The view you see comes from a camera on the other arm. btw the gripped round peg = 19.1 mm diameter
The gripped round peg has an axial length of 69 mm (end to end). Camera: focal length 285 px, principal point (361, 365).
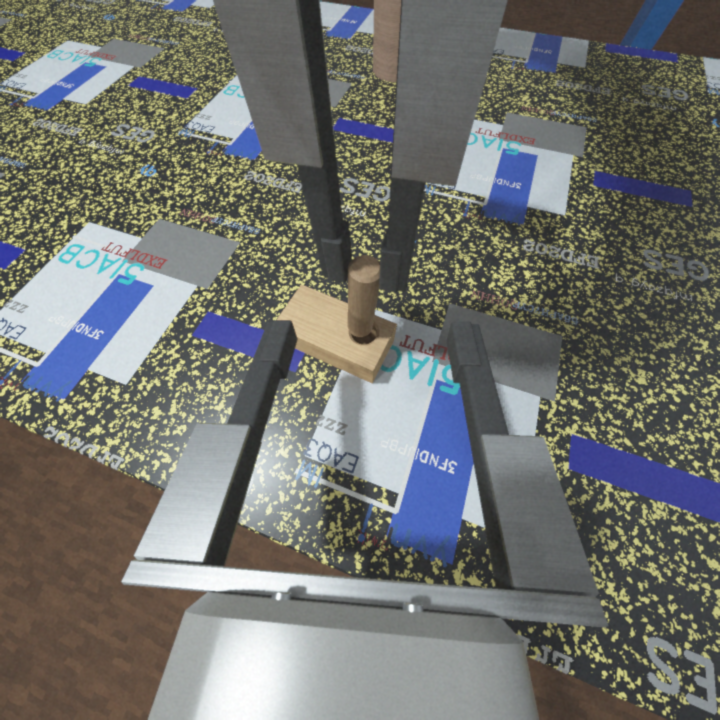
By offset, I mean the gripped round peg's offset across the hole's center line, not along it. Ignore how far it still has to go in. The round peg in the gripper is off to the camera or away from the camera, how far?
Away from the camera, 3.8 mm.

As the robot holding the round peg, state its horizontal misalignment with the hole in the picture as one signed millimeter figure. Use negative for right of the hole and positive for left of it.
+3.1 mm

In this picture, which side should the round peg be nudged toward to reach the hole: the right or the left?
It should be nudged toward the right.

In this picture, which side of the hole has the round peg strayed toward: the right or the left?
It has strayed toward the left.

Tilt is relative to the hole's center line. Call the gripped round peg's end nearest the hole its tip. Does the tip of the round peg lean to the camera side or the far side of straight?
It leans to the far side, by 2°.

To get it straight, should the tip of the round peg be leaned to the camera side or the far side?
Lean it 2° to the camera side.

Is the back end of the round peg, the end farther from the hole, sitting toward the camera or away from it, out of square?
Toward the camera

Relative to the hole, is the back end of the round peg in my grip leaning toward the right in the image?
Yes

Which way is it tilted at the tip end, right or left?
left

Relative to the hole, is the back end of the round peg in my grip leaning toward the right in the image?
Yes
